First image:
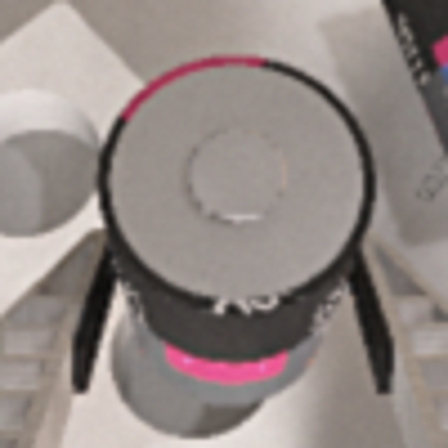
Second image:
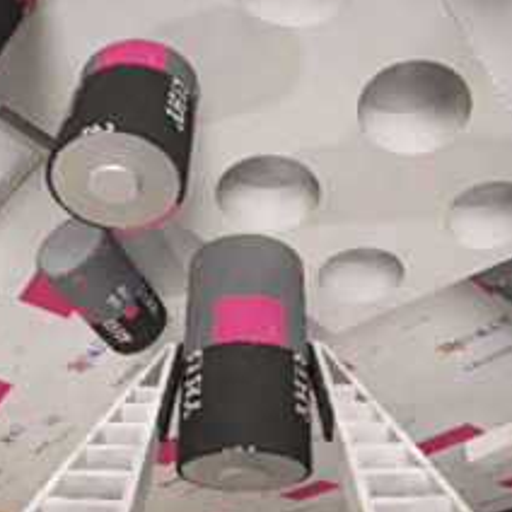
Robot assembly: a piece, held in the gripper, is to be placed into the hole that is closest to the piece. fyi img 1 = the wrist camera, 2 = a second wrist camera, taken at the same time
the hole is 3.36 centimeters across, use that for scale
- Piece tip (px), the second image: (246, 270)
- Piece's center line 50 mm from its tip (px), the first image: (235, 210)
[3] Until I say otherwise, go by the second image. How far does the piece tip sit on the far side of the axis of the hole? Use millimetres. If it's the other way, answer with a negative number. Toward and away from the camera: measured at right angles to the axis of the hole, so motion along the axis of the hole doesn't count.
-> 2
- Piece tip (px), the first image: (229, 311)
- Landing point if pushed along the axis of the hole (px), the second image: (247, 198)
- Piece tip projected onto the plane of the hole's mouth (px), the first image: (227, 346)
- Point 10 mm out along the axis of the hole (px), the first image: (193, 345)
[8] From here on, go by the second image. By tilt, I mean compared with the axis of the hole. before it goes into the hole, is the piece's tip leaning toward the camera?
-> yes
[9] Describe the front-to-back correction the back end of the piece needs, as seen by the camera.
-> Leaning toward the camera
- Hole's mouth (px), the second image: (268, 195)
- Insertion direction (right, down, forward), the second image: [0.01, -0.88, 0.48]
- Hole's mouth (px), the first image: (193, 355)
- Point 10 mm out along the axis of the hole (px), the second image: (268, 216)
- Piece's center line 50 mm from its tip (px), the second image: (244, 431)
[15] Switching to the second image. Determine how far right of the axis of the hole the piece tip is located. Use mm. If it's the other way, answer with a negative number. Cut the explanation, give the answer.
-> -7
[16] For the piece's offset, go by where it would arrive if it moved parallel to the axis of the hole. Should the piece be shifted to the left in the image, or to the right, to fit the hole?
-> It should be shifted to the right.
